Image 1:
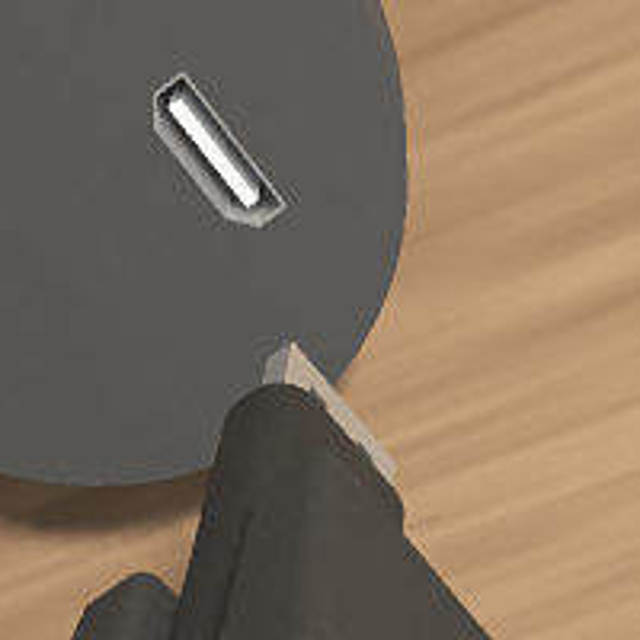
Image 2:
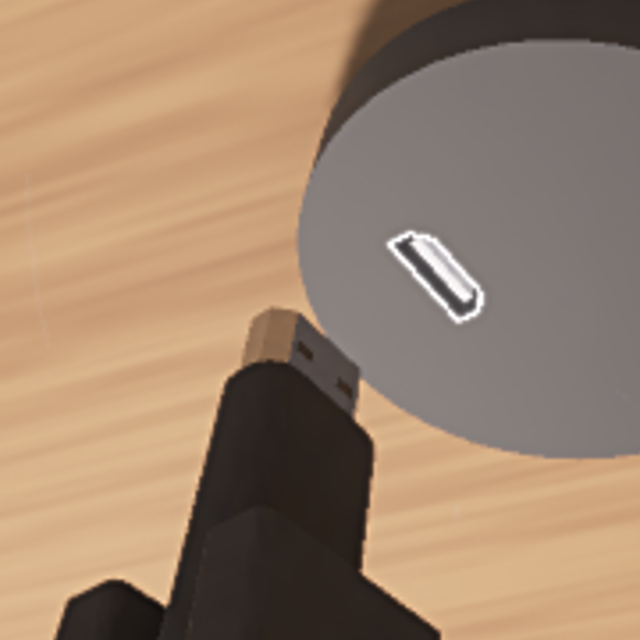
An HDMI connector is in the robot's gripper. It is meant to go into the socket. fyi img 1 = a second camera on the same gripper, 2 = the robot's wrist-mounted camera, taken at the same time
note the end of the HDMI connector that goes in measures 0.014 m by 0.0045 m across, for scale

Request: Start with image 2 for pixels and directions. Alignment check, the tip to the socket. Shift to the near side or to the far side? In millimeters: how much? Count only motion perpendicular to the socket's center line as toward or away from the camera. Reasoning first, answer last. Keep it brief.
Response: Image 2: tip at [313, 347], socket at [440, 274]
Image 1: tip at [324, 415], socket at [213, 157]
Let g be the gap along the axis, d the offset away from image 2's camera, and s the offset to the right in image 2
s ≈ -12.5 mm
In image 2 it looks 9.2 mm out along the axis: 0.67 g + 0.74 d + 0.04 s = 9.2
In image 1 it looks 17.8 mm out along the axis: 0.36 g - 0.93 d + 0.08 s = 17.8
Solving: g = 25.8 mm, d = -10.2 mm
Answer: Far side, 10.2 mm
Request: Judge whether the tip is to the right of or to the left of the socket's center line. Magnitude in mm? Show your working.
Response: Tip at [313, 347], socket at [440, 274]
Gap along the axis ≈ 25.7 mm
Pushed straight in, it lands at [354, 190]
Its miss has a component of 101.5 px left
Scale that way ≈ 8.11 px/mm
Offset = 101.5 / 8.11 = 12.5 mm
Answer: Left, 12.5 mm
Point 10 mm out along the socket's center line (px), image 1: [205, 199]
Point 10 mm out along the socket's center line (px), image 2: [432, 332]
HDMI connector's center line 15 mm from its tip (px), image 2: [291, 467]
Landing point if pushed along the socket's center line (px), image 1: [330, 286]
